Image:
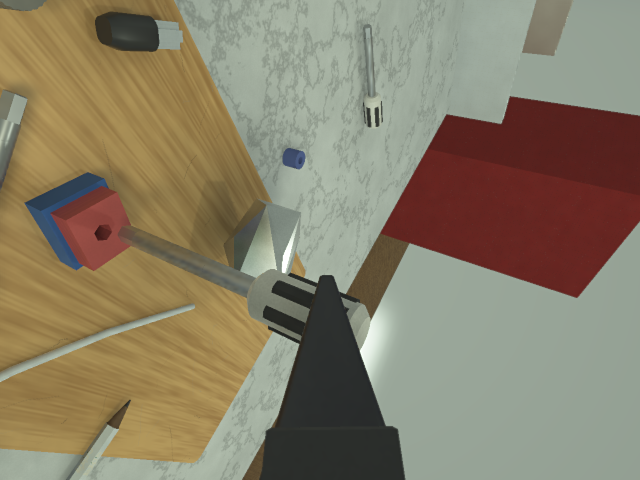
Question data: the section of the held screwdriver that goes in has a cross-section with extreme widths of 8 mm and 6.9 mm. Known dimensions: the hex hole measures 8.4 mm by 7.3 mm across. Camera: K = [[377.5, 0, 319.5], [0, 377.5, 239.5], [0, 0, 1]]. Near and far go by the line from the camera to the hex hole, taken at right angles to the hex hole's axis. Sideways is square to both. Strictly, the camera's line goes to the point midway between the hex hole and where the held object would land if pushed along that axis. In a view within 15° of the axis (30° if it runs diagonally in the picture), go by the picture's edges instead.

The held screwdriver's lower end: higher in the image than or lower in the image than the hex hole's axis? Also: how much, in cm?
Higher, 0.38 cm

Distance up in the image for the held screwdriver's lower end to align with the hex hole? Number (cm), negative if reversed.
-0.38

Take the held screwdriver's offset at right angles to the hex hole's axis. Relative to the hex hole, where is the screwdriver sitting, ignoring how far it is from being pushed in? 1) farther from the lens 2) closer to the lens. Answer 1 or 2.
1

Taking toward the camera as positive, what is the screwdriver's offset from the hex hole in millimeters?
-2.1 mm

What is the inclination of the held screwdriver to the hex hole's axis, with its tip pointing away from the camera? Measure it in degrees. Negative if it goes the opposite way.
1

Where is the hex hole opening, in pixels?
(103, 232)

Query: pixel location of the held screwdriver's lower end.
(125, 232)

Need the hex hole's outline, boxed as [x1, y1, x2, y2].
[94, 224, 111, 240]

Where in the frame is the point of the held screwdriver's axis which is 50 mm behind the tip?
(209, 269)

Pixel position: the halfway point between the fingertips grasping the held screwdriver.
(327, 303)

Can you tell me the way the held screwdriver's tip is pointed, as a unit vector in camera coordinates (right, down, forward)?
[-0.86, -0.29, 0.41]

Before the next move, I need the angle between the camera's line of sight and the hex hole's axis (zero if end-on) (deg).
39°

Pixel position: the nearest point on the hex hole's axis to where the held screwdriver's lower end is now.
(116, 238)

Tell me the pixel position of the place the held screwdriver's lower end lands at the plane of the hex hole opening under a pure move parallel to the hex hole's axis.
(111, 226)
